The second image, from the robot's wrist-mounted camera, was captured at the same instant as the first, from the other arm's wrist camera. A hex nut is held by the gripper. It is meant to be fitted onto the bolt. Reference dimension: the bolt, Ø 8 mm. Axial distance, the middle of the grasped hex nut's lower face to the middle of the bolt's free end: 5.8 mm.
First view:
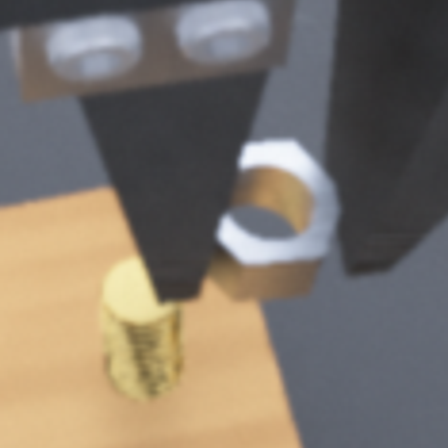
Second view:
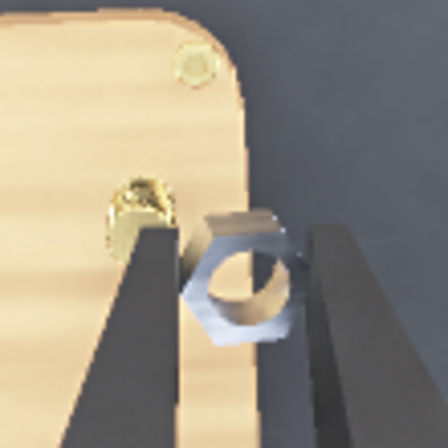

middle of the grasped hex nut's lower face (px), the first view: (255, 244)
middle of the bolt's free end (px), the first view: (141, 288)
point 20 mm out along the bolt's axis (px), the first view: (135, 156)
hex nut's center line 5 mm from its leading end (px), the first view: (265, 213)
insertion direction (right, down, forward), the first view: [0.00, 0.49, 0.87]
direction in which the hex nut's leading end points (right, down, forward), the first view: [-0.17, 0.45, 0.88]
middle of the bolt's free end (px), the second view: (140, 239)
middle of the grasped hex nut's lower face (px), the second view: (237, 264)
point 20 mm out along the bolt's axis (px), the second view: (133, 301)
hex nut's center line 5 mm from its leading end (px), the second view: (246, 282)
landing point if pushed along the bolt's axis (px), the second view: (235, 247)
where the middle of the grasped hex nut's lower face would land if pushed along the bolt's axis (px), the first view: (255, 281)
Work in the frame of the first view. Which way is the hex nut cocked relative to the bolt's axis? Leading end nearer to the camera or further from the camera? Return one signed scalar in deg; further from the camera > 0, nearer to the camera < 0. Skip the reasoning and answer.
2
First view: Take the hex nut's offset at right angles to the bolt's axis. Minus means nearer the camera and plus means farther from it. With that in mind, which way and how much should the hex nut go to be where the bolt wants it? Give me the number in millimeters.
-1 mm
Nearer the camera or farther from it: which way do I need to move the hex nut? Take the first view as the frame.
Nearer the camera.
